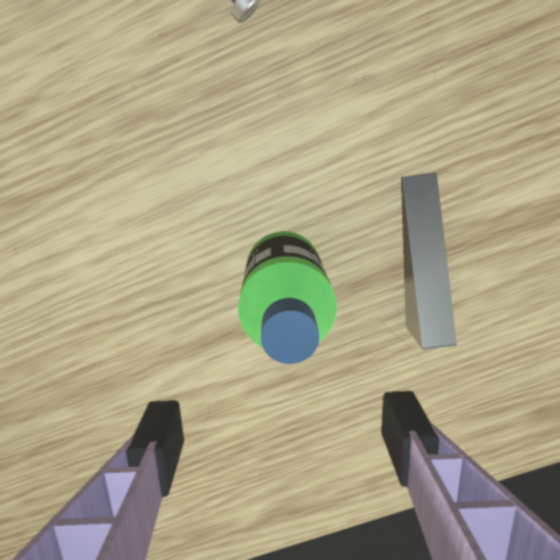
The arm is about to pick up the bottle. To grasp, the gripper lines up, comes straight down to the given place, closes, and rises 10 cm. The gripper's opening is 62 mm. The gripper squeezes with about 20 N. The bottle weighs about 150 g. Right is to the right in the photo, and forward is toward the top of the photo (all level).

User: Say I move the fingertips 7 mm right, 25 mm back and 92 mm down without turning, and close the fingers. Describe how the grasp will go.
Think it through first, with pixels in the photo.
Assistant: Open fingertips: (233, 351) and (347, 346)
Their height above the table: 91 mm
Way in: clear.
The fingers overlap it by 24 mm from their tips.
They meet a corner or a slope.
That's too steep for friction to hold.
Answer: It slips out of the fingers as they lift.
